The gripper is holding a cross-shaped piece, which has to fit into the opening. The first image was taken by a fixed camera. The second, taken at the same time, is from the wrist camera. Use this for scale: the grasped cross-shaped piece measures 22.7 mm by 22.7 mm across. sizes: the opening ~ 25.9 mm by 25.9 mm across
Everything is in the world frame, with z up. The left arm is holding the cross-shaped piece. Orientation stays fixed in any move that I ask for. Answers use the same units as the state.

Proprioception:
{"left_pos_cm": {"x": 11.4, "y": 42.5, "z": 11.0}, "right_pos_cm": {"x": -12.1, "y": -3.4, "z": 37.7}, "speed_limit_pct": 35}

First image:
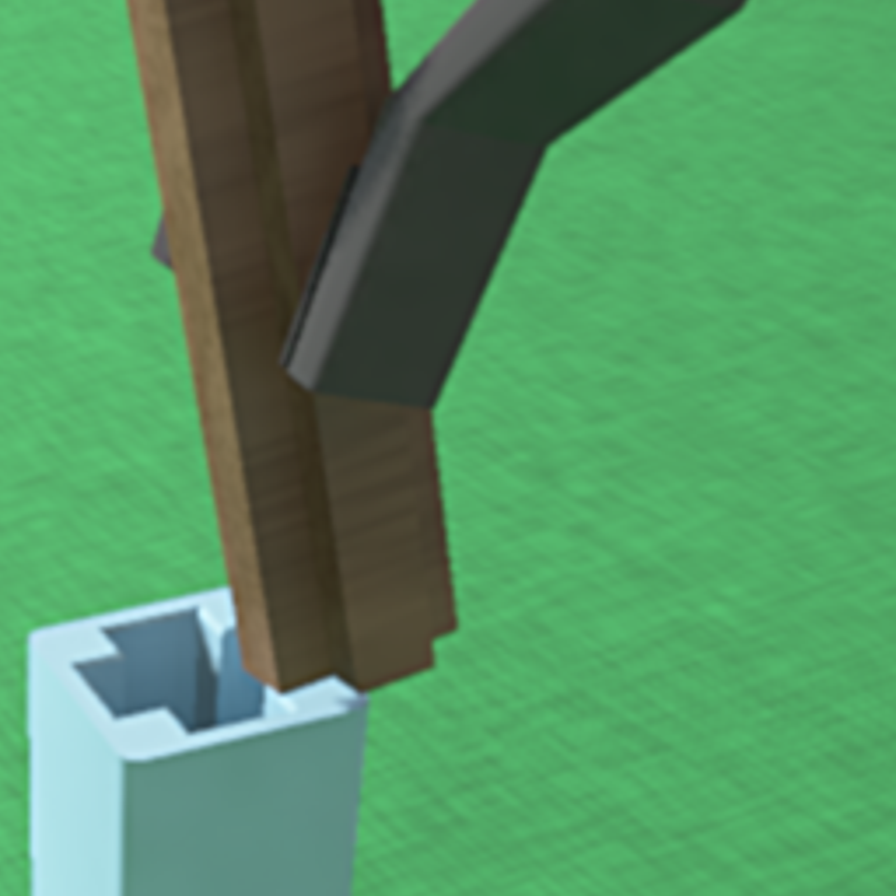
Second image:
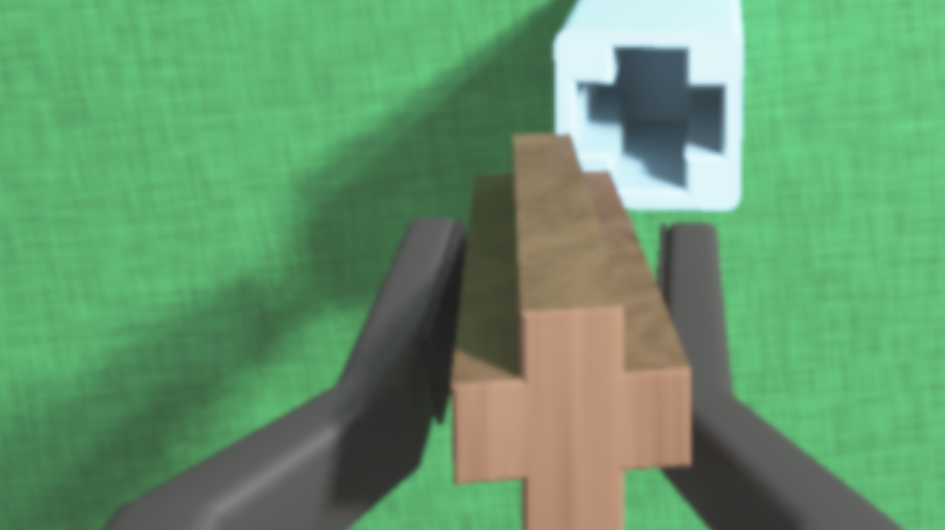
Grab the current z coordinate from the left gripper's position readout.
11.0
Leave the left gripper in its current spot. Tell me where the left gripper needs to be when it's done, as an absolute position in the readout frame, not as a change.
{"x": 11.4, "y": 42.5, "z": 11.0}
